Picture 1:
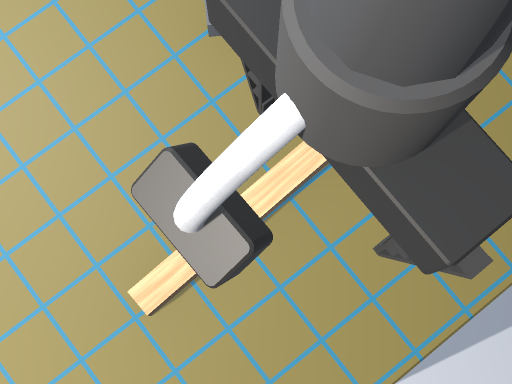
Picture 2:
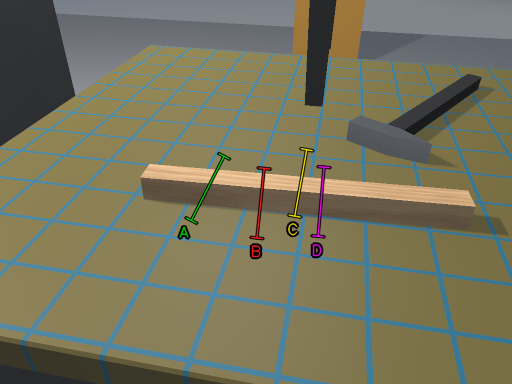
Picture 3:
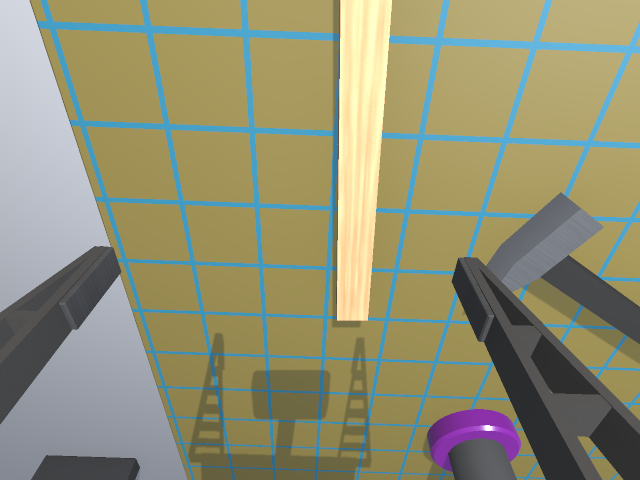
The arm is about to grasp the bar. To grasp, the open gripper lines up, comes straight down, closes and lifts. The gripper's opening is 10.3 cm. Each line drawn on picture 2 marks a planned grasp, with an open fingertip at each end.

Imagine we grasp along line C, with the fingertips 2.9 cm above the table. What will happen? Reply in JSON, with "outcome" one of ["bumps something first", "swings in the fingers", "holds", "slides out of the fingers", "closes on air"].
{"outcome": "closes on air"}
